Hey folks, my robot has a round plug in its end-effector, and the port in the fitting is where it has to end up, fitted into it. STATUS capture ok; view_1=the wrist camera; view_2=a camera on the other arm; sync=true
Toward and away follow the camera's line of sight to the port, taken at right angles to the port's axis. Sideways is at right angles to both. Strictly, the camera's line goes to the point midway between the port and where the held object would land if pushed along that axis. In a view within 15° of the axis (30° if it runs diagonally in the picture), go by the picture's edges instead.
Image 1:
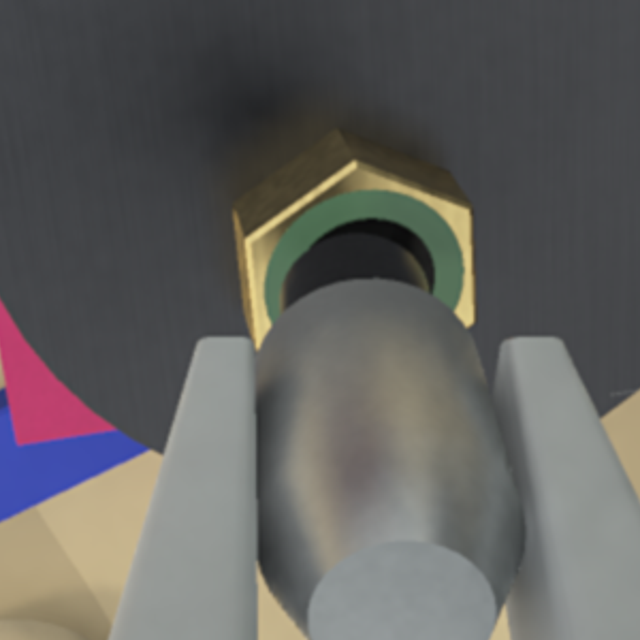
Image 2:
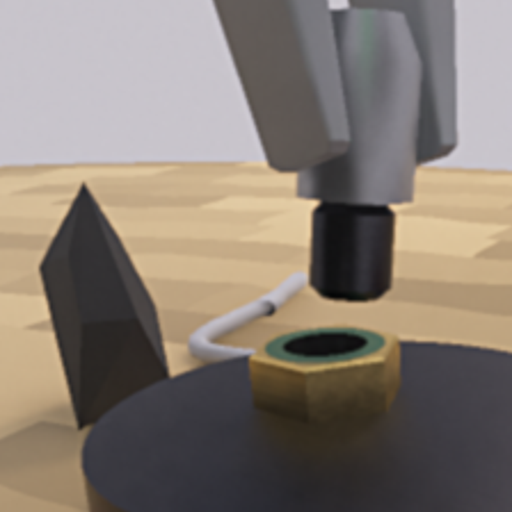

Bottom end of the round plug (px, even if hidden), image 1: (352, 291)
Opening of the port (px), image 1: (364, 283)
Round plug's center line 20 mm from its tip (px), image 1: (372, 425)
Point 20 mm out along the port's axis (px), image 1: (422, 404)
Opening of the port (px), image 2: (325, 344)
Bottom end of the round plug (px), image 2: (349, 297)
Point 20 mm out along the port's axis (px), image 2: (316, 207)
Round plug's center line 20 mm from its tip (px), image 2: (356, 156)
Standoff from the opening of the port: 6.9 mm
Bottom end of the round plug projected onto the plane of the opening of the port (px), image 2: (352, 344)
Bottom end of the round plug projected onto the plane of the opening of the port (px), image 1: (335, 254)

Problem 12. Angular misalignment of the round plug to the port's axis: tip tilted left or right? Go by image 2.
Left

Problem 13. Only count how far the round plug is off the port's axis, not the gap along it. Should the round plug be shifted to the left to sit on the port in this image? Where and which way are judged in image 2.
Yes

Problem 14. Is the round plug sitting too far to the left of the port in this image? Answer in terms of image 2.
No

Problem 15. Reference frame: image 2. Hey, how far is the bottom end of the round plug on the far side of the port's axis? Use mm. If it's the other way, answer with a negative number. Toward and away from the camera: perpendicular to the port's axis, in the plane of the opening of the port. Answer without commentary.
-0.6

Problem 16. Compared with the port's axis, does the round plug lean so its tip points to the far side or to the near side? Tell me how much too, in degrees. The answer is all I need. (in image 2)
5° to the near side

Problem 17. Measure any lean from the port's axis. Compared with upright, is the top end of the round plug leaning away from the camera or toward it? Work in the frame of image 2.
away

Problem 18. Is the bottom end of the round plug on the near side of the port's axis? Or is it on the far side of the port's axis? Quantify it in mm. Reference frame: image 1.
3.7 mm to the near side
